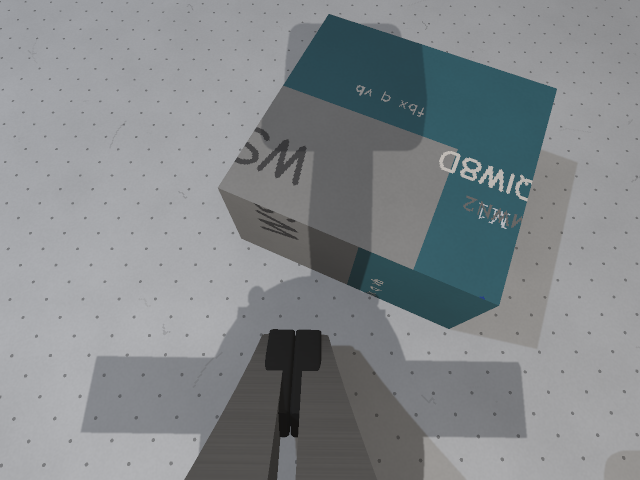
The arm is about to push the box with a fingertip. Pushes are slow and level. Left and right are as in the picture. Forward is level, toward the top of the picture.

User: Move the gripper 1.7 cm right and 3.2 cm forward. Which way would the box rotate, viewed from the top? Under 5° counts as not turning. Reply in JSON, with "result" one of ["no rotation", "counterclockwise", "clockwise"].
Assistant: {"result": "no rotation"}
